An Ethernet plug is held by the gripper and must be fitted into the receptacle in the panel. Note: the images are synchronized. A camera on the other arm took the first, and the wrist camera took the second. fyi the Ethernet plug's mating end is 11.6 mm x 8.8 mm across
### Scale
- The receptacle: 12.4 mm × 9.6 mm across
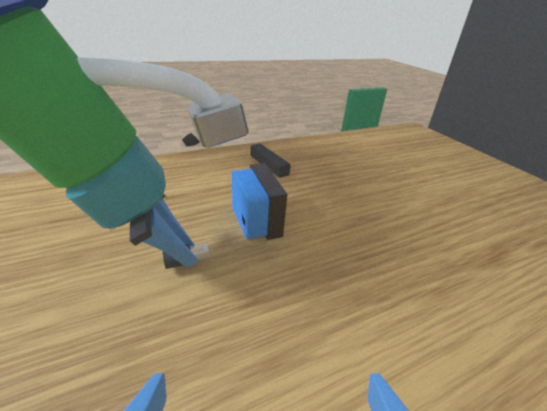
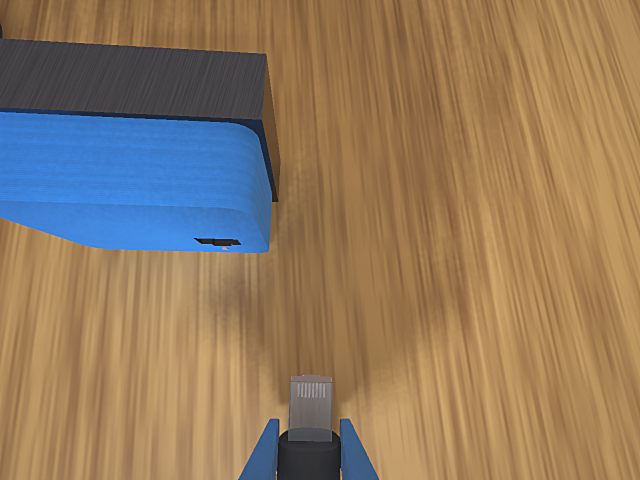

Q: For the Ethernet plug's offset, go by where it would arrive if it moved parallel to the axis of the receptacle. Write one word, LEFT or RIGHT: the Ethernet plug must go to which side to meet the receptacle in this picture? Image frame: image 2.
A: LEFT
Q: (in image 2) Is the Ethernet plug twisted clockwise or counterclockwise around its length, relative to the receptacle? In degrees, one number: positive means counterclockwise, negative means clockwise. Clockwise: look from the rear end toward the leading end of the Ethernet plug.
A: 2
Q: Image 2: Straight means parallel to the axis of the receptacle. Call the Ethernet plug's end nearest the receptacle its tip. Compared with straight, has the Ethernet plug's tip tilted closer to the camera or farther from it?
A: Closer to the camera.
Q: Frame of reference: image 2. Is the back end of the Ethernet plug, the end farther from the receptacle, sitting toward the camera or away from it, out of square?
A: Away from it
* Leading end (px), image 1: (208, 249)
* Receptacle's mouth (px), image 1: (243, 219)
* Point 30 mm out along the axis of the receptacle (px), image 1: (212, 225)
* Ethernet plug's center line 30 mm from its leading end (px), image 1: (172, 257)
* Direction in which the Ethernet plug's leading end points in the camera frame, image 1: [0.94, -0.18, 0.30]
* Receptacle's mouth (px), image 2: (218, 241)
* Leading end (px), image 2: (311, 378)
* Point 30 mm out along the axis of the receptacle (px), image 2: (208, 347)
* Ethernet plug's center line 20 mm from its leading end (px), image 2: (309, 457)
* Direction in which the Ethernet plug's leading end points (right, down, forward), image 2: [0.03, -0.98, 0.19]
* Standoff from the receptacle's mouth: 38.4 mm
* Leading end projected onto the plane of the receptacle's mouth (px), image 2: (314, 246)
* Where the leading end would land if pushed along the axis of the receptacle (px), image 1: (252, 240)
